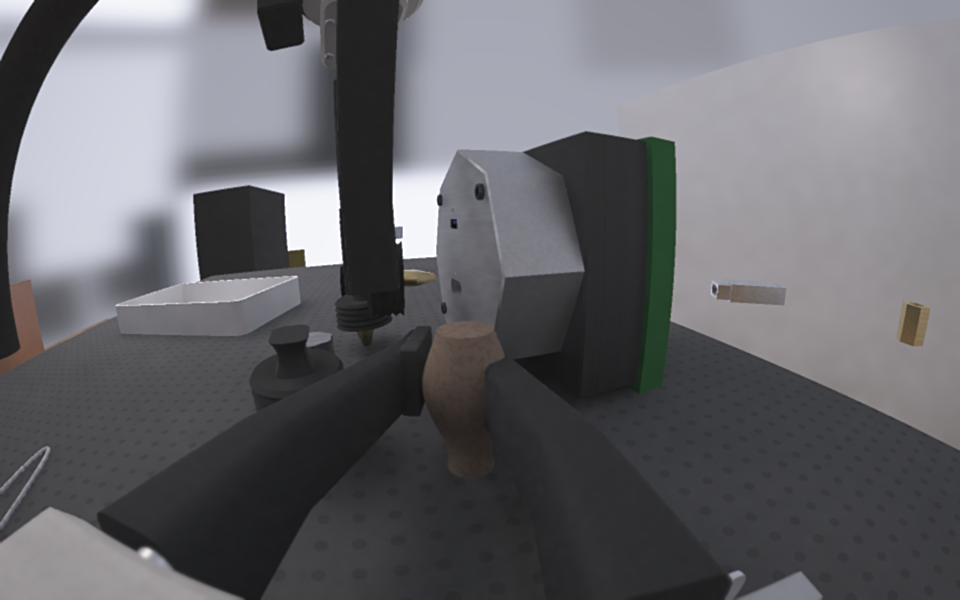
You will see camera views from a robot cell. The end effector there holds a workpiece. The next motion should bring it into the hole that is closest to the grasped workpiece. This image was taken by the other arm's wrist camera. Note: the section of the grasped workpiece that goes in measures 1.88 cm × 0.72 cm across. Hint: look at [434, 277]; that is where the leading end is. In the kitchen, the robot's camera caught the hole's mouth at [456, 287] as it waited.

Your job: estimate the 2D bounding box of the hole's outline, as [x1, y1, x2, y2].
[451, 278, 461, 298]
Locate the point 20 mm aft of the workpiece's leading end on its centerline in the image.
[393, 278]
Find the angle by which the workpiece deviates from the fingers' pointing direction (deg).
86°
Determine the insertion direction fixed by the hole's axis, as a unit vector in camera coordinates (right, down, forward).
[0.94, -0.10, 0.32]
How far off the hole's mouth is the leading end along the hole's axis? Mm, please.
11.5 mm
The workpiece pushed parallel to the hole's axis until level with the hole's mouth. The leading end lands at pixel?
[457, 275]
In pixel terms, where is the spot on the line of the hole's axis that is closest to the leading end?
[433, 289]
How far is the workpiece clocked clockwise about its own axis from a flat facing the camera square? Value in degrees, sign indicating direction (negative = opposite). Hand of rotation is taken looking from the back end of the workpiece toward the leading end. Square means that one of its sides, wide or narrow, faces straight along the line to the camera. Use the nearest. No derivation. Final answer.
+4
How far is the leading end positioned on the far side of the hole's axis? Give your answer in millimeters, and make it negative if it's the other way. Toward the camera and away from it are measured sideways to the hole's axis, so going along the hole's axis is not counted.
-5.0
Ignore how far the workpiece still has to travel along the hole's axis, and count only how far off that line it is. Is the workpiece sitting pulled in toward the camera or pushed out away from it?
Pulled in toward the camera, 5.0 mm.
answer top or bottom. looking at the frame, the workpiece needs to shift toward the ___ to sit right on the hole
bottom
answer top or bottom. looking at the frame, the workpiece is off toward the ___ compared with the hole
top
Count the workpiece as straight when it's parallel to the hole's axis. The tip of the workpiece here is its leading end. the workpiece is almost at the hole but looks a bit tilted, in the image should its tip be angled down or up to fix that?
its tip should be angled up.
